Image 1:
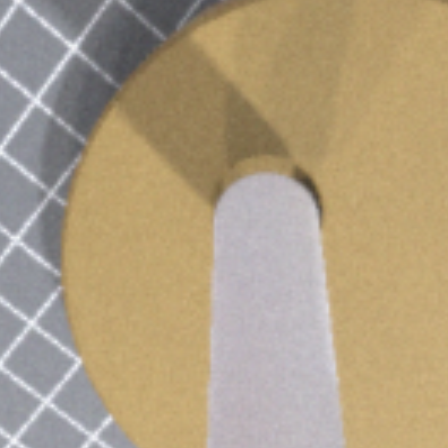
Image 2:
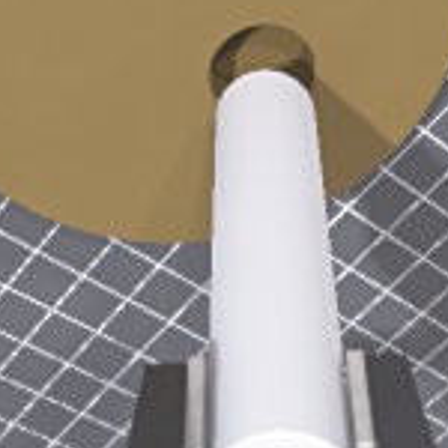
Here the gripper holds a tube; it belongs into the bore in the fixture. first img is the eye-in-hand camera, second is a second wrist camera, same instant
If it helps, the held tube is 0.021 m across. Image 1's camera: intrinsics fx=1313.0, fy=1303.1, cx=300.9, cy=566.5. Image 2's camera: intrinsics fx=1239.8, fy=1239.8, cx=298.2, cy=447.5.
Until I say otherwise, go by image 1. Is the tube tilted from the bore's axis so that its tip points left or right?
left

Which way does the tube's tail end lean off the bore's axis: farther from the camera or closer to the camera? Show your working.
If it were straight, the tube would be seen about 17° from end-on
It's seen about 24° from end-on
Its tail end leans 24 - 17 = 7° farther from the camera, so its tip points closer to the camera
Final answer: farther
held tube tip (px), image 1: x=266, y=222
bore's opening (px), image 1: x=267, y=211
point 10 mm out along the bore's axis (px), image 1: x=263, y=224
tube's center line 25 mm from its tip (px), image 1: x=268, y=279
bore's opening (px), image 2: x=262, y=75
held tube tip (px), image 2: x=265, y=118
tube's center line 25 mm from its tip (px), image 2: x=268, y=171
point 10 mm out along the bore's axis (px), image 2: x=268, y=100
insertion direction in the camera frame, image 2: [-0.14, -0.73, 0.67]
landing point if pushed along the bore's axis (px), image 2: x=257, y=82
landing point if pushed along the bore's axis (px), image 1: x=272, y=203
